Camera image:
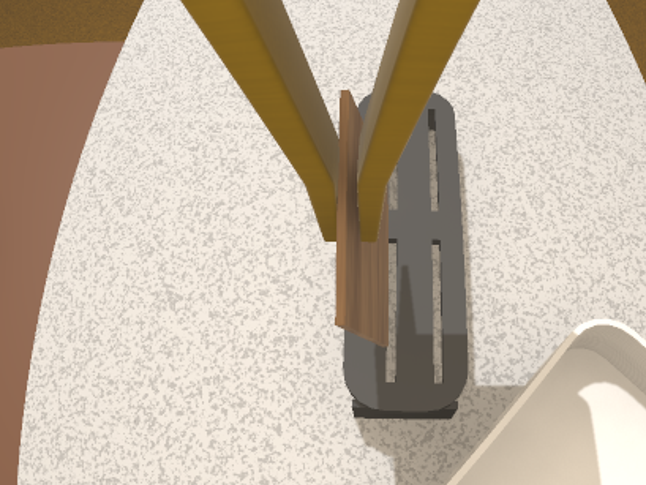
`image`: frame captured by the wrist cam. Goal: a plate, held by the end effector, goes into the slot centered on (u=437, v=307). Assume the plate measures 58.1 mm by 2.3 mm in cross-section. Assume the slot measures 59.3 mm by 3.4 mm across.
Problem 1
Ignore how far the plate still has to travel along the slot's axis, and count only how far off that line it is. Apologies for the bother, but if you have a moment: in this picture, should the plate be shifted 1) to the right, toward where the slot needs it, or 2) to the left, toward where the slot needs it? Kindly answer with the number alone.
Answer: 1

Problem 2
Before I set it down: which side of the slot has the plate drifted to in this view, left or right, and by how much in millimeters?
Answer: Left, 21 millimeters

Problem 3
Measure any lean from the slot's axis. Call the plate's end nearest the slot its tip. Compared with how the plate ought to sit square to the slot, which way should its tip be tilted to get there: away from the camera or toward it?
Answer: Toward it

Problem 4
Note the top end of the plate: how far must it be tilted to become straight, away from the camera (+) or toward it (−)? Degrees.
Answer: 16°

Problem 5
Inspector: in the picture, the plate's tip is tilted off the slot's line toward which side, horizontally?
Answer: Right

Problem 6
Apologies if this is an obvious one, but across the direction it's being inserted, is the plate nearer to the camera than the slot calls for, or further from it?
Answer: further

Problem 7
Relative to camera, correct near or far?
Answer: Near
